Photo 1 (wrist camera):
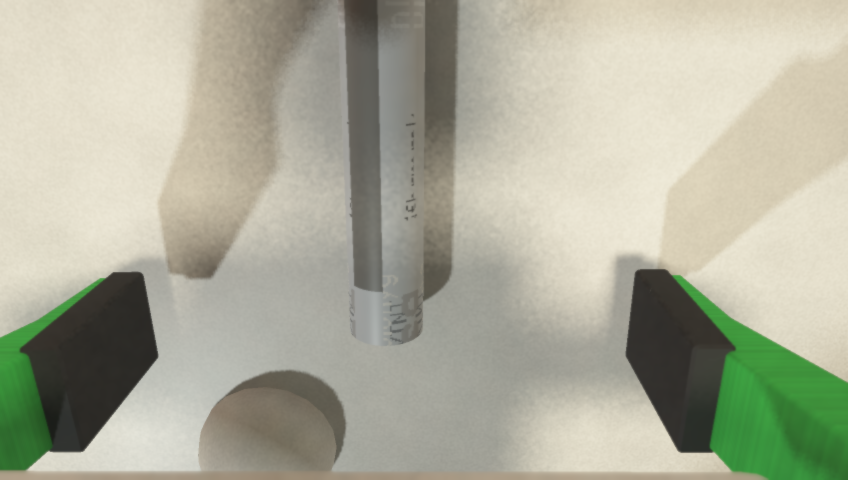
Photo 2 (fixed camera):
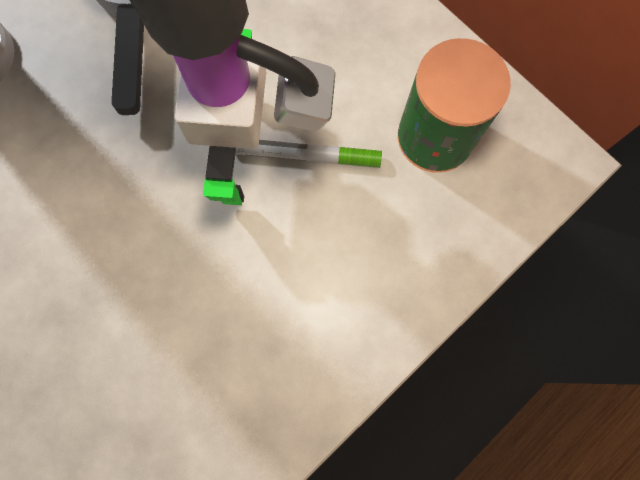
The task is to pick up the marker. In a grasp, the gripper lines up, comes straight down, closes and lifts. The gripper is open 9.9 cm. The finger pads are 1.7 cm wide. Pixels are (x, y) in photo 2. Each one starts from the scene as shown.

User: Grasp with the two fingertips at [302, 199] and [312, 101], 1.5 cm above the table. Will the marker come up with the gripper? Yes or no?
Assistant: No

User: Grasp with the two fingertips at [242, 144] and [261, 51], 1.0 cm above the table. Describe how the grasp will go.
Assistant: A finger hits the marker on the way in.

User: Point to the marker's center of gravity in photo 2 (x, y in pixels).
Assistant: [307, 152]

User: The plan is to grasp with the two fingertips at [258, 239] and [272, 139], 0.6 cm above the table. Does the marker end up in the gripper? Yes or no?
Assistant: Yes

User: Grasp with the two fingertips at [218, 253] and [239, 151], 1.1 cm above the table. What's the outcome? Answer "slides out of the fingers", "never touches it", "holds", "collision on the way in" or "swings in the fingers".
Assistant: collision on the way in

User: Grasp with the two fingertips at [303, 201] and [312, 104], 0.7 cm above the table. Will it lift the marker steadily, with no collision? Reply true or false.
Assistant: true

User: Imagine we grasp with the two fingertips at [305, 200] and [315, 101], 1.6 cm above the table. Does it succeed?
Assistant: No.
